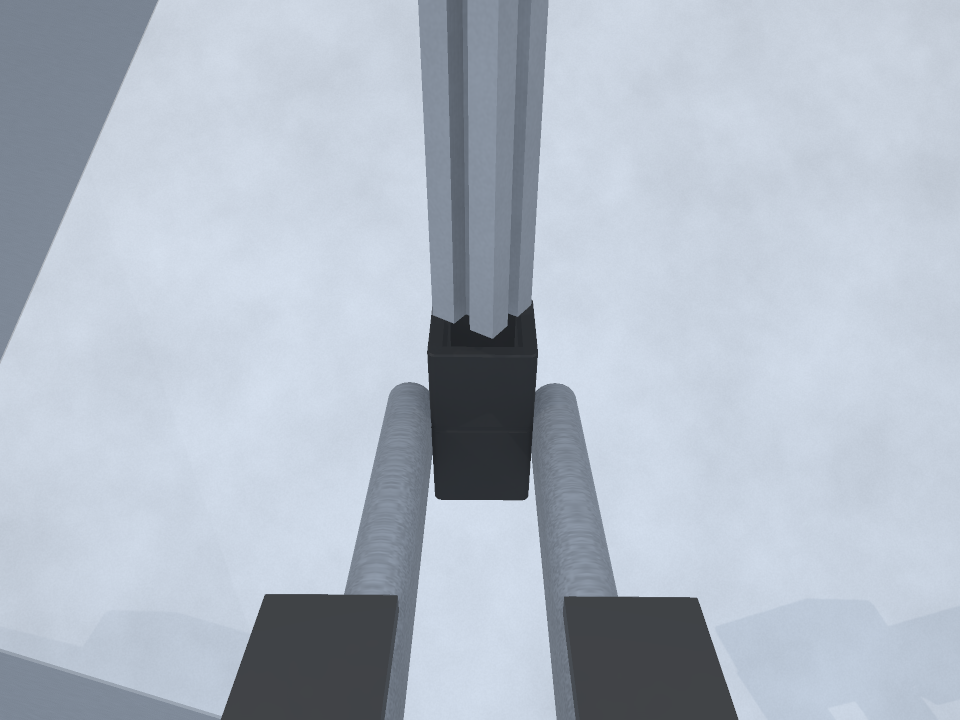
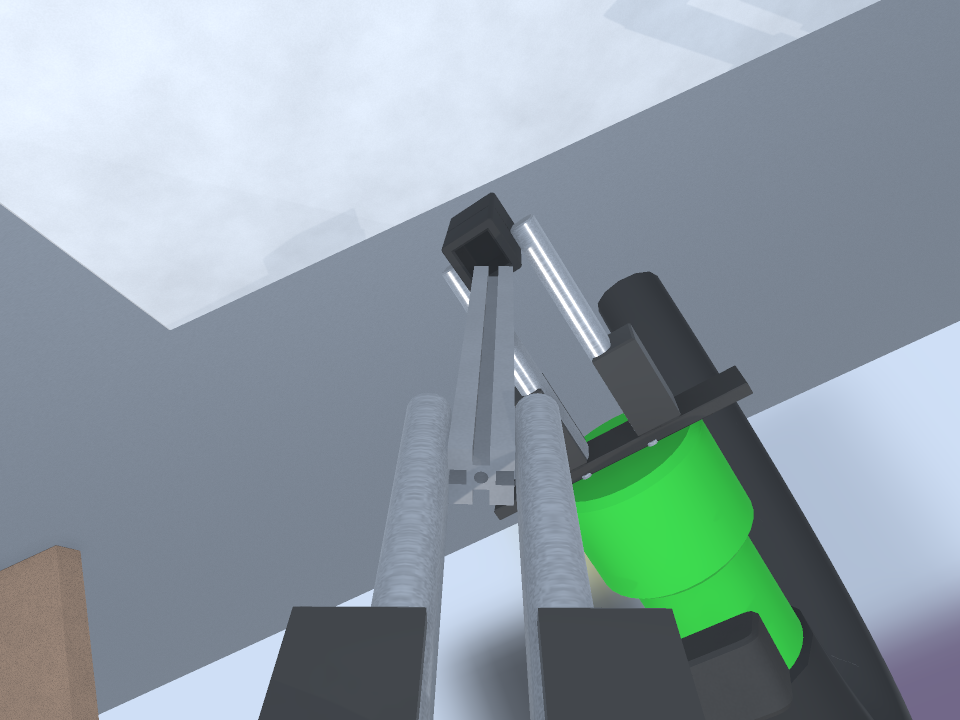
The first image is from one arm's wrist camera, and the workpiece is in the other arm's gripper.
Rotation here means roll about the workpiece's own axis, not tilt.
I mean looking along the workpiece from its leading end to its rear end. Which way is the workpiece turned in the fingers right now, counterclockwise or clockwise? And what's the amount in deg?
0°
